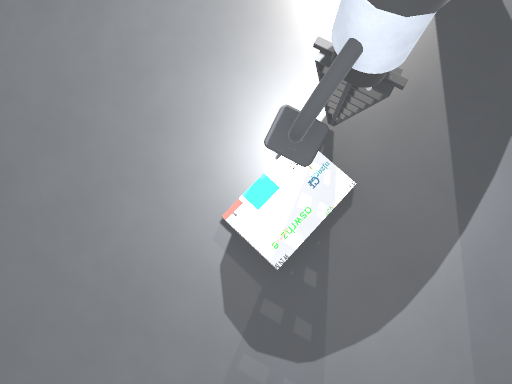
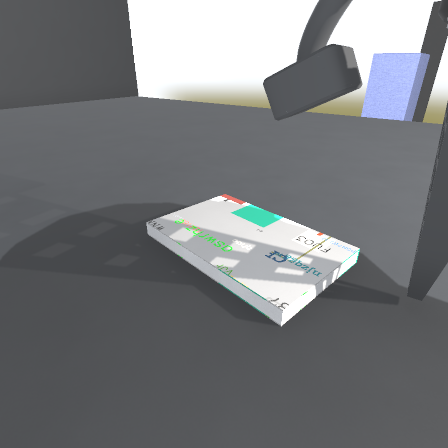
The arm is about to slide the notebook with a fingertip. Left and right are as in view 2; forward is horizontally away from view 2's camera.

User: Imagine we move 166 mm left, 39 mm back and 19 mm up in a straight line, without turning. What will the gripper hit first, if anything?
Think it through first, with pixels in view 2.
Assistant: Path of the gripper's tip: (414, 294) to (81, 322)
Height above the table: 6 mm to 25 mm
Nothing is in the way.
Answer: Nothing
